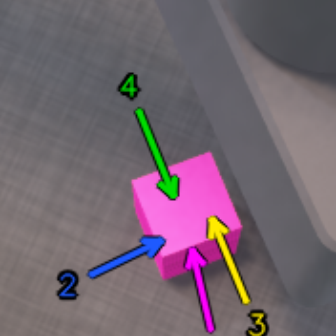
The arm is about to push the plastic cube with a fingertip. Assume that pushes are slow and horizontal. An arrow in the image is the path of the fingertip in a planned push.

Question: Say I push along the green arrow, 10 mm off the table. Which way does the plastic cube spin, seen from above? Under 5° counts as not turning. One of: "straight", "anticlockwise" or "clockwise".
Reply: straight
